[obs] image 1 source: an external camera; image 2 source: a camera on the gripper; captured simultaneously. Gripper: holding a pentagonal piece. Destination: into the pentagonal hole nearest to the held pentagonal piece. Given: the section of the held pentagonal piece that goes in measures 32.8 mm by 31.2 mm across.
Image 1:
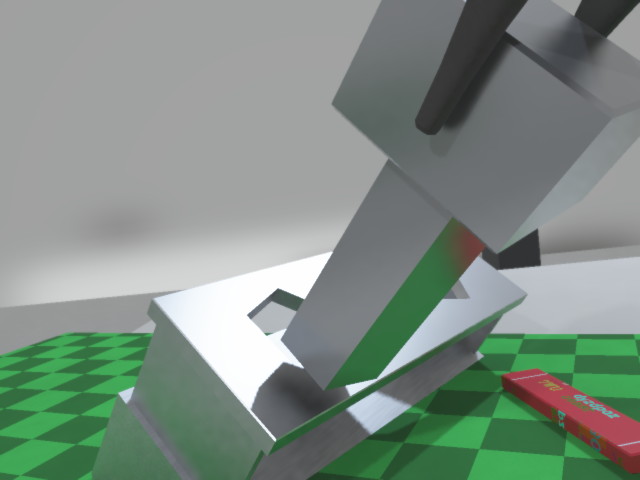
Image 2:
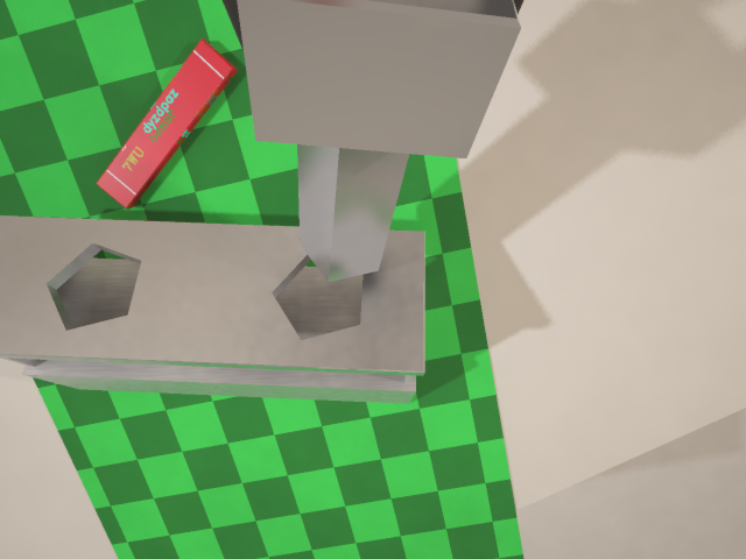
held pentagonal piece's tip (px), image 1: [331, 346]
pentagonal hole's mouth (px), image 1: [301, 326]
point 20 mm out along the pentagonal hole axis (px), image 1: [323, 281]
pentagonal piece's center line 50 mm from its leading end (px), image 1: [407, 236]
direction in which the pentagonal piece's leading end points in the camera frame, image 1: [-0.39, 0.69, 0.61]
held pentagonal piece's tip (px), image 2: [343, 247]
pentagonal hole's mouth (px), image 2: [321, 294]
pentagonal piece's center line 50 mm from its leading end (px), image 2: [354, 157]
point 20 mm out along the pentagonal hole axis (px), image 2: [315, 275]
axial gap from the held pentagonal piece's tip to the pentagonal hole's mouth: 9.4 mm
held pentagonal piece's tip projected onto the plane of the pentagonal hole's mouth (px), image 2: [344, 256]
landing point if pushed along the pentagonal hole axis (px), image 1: [319, 367]
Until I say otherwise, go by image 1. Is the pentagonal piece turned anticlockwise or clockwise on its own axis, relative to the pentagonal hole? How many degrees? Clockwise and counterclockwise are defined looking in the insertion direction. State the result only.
anticlockwise, 2 deg
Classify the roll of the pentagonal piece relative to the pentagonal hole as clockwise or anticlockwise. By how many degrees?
anticlockwise, 2 deg
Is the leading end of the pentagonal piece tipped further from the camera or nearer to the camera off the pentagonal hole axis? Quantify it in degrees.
further, 9 deg
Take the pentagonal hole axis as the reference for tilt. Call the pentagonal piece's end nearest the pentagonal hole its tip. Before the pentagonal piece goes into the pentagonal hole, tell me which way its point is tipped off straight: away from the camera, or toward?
Away
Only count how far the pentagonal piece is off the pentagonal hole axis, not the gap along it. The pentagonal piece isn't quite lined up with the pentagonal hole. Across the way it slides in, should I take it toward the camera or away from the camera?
away
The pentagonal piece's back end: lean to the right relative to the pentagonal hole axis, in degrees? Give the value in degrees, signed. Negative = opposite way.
4
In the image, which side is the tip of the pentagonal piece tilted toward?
Left
